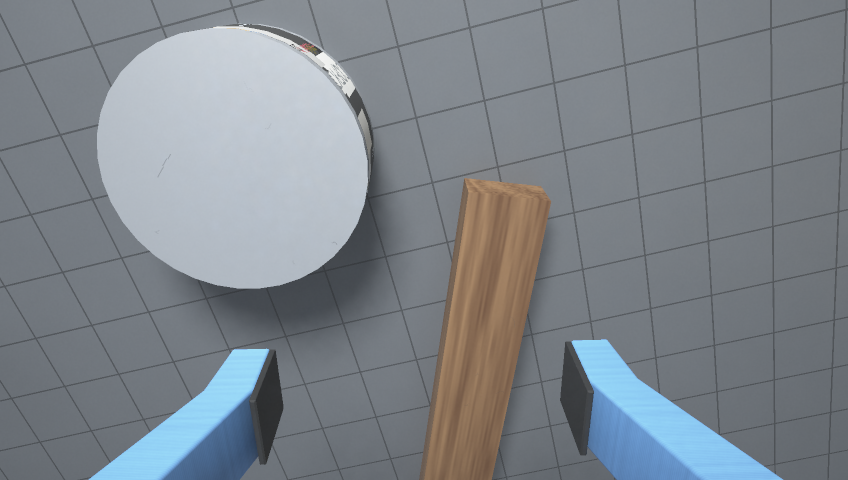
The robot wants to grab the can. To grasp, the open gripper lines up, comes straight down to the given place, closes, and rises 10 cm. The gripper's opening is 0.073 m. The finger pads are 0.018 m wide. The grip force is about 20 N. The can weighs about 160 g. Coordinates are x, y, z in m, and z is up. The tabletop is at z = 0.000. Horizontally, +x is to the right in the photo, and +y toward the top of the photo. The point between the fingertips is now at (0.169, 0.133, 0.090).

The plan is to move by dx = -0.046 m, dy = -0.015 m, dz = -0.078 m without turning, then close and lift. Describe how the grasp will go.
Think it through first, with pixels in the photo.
Open fingertips: (207, 289) and (394, 284)
Their height above the table: 0.013 m
Way in: clear.
Between the pads: nothing. They close 0.002 m to the side of it.
Answer: The fingers miss it, and close on air.

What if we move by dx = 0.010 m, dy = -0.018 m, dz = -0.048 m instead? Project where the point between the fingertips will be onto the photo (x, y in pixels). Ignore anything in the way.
(449, 333)

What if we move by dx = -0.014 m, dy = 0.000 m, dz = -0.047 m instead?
(376, 289)

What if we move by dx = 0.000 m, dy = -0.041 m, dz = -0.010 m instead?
(421, 467)

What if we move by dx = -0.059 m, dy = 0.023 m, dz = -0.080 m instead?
(257, 193)

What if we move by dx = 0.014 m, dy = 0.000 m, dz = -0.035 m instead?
(465, 307)

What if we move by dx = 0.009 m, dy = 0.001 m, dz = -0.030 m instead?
(450, 311)

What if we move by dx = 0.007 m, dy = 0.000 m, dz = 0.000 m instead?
(447, 376)
